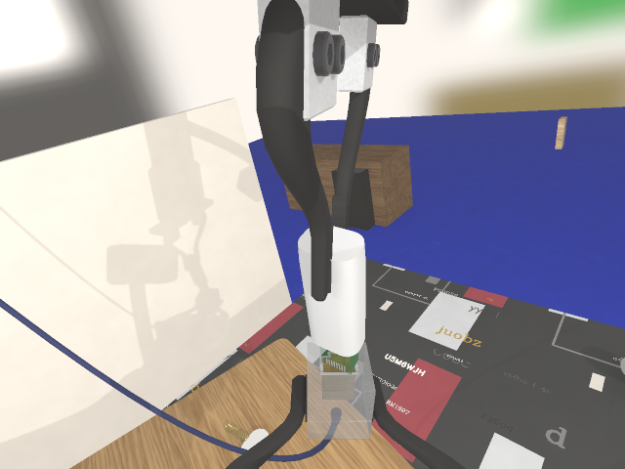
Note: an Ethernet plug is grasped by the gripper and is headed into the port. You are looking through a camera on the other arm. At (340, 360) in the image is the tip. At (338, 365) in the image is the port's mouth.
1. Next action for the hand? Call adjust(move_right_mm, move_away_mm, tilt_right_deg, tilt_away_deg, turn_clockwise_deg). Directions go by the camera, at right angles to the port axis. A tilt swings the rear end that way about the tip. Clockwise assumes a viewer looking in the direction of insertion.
adjust(-0.4, 4.0, 4, 12, -31)
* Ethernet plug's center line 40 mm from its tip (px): (334, 285)
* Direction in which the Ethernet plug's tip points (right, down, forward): [0.09, 0.78, 0.62]
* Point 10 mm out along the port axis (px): (339, 345)
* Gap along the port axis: 0.6 cm
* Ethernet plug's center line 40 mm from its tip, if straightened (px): (345, 267)
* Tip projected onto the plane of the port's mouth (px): (339, 373)
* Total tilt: 13°
